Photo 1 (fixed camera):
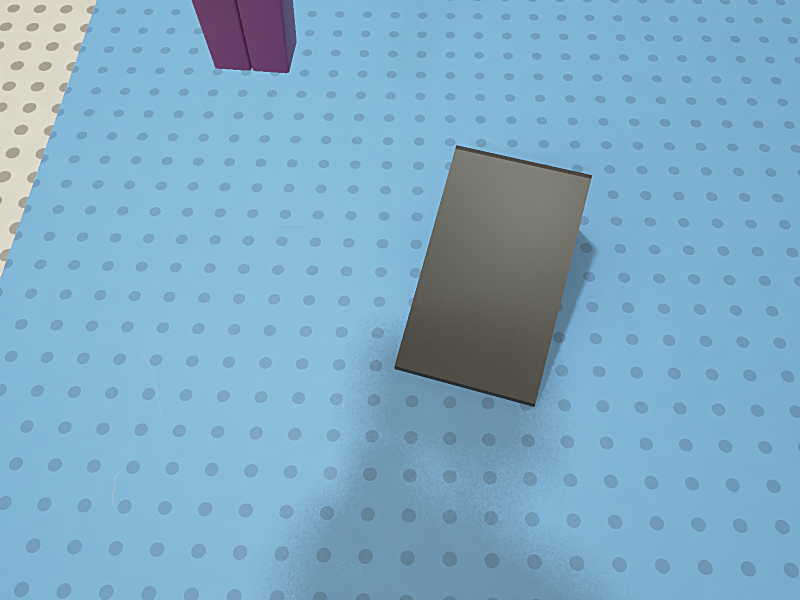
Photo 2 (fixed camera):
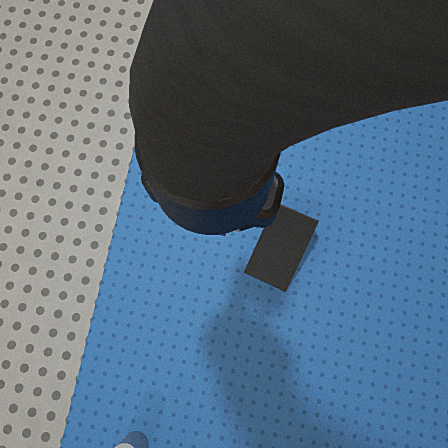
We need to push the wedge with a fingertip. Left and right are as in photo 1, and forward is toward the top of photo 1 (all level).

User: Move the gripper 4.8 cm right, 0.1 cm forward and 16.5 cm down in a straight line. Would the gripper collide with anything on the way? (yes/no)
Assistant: yes
